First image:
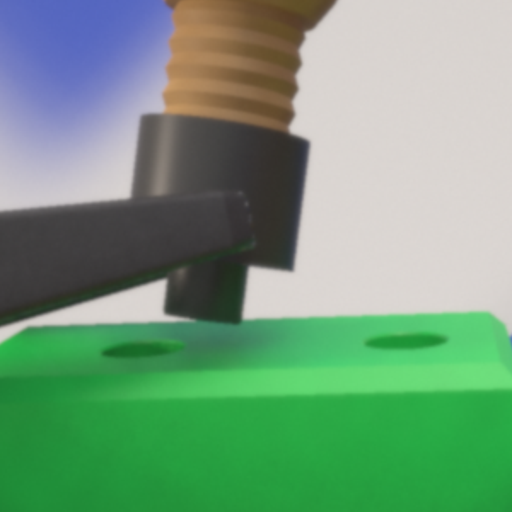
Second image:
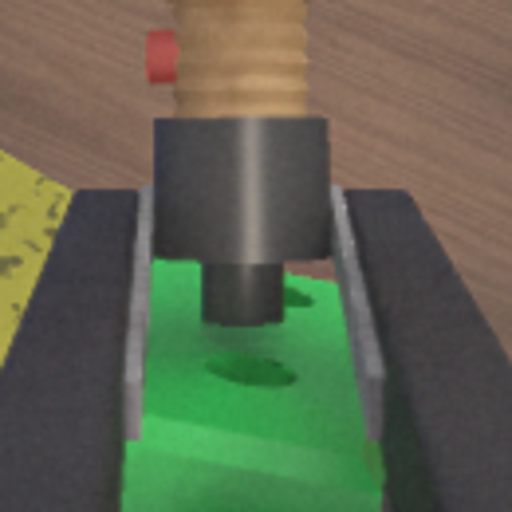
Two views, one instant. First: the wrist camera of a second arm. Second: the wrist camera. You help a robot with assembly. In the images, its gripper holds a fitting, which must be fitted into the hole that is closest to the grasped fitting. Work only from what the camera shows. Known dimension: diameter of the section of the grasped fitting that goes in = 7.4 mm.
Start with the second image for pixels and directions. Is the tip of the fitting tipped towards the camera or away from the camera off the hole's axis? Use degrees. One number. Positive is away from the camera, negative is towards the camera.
-10

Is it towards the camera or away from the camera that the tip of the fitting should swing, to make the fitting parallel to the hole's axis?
Away

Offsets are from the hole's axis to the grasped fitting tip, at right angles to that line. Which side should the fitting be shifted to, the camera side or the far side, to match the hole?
The camera side, 6 mm.

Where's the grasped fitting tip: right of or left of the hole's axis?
Left

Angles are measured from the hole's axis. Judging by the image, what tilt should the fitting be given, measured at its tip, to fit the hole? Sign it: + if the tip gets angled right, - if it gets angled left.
-9°
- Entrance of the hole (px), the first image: (142, 348)
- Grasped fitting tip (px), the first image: (202, 319)
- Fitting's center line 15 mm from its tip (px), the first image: (222, 158)
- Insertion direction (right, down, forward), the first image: [0.04, 0.97, 0.24]
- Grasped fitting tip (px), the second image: (243, 322)
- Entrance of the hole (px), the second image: (249, 369)
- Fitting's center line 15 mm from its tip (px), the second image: (241, 147)
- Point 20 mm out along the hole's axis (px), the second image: (285, 134)
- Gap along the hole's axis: 2 mm
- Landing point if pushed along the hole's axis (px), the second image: (239, 347)
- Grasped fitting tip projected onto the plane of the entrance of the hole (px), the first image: (204, 343)

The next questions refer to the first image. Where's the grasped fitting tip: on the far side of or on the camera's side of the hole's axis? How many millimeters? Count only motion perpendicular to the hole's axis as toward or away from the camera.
0 mm
